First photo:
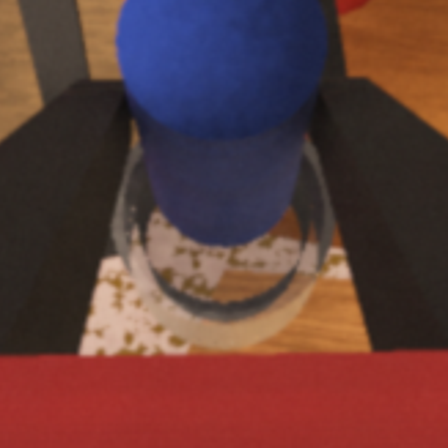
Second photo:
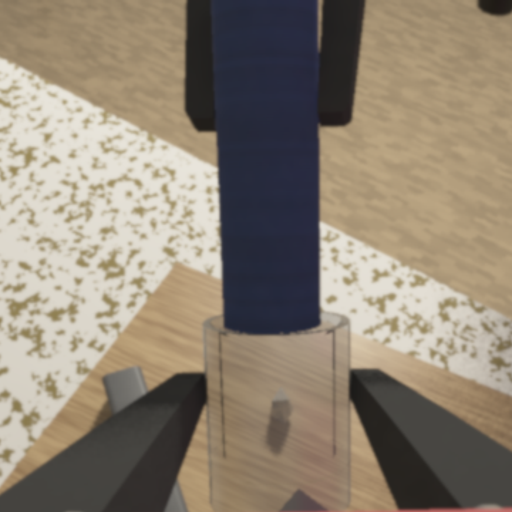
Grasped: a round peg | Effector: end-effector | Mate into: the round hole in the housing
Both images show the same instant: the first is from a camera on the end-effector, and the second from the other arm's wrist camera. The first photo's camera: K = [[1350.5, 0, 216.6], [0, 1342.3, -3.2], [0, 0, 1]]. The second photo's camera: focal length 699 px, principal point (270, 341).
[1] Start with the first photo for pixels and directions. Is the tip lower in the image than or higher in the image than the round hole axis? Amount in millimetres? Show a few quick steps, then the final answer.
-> Tip at (223, 176), round hole at (223, 210)
Gap along the axis ≈ 0.1 mm
Pushed straight in, it lands at (223, 176)
Its miss has a component of 33.4 px up in the image
Scale that way ≈ 6.1 px/mm
Offset = 33.4 / 6.1 = 5.5 mm
=> Higher, 5.5 mm
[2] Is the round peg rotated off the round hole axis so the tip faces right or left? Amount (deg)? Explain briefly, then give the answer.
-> Tip at (223, 176)
50 mm back along its center line: (222, 96)
If it were straight, that would be at (222, 96)
The difference has a component of 0.0 px left
At about 7.86 px/mm, that's 0.0 / 7.86 = 0.0 mm
Its tail end leans asin(0.0 / 50) = 0° that way
=> 0 degrees
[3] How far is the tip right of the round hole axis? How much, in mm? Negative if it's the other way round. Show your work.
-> Tip at (223, 176), round hole at (223, 210)
Gap along the axis ≈ 0.1 mm
Pushed straight in, it lands at (223, 176)
Its miss has a component of 0.2 px left
Scale that way ≈ 6.19 px/mm
Offset = 0.2 / 6.19 = 0.0 mm
=> 0.0
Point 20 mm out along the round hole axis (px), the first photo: (223, 185)
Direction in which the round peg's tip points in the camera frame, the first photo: [0.01, 0.33, 0.94]
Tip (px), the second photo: (272, 324)
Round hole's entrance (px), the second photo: (276, 320)
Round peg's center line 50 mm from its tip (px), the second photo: (267, 103)
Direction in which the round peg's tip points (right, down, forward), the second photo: [0.02, 0.98, 0.21]
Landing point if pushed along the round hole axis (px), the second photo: (272, 325)
